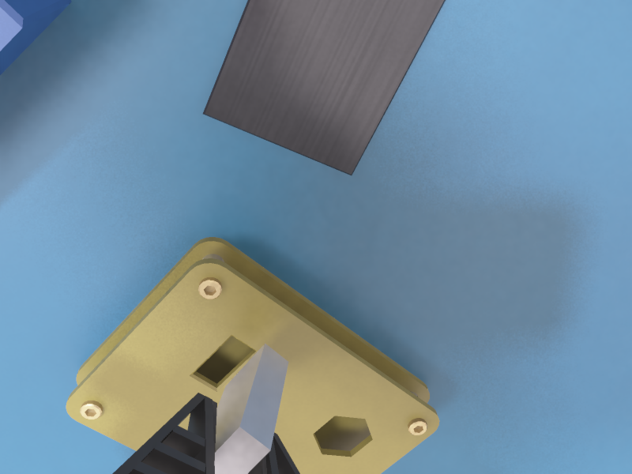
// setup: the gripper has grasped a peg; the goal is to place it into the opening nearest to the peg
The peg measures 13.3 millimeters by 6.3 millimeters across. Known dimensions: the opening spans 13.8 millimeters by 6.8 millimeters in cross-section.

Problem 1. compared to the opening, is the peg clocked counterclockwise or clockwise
counterclockwise
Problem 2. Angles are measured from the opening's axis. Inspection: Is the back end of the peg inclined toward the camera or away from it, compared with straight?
The back end is inclined 13° toward the camera.
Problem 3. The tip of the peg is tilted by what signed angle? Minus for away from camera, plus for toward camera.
-13°
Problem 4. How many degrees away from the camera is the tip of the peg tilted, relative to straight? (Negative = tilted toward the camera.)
13°
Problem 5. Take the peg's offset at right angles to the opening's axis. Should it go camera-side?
No.
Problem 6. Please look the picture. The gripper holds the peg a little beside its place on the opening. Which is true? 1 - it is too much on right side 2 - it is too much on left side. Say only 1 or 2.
1
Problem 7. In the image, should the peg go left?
Yes
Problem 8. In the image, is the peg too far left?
No
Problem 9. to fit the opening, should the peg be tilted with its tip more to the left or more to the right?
left
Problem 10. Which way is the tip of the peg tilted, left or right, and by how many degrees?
Right, 9 degrees
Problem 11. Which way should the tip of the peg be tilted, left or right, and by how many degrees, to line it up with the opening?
Left, 9 degrees
